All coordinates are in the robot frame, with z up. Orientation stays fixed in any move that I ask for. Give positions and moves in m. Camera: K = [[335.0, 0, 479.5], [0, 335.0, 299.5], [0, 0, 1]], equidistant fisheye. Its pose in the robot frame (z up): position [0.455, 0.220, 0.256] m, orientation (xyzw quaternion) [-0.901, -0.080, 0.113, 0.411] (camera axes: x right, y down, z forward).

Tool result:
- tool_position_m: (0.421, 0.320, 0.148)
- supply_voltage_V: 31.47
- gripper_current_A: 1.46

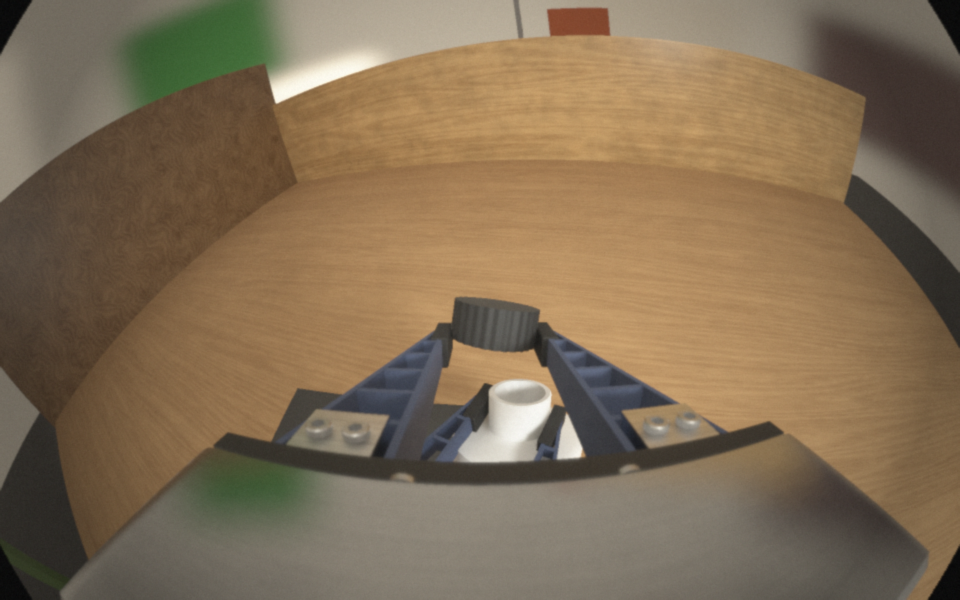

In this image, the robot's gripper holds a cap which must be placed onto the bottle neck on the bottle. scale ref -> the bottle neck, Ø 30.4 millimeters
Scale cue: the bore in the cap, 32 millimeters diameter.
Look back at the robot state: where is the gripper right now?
(0.421, 0.320, 0.148)
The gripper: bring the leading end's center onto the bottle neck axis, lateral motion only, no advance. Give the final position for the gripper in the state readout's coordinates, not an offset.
(0.432, 0.330, 0.142)
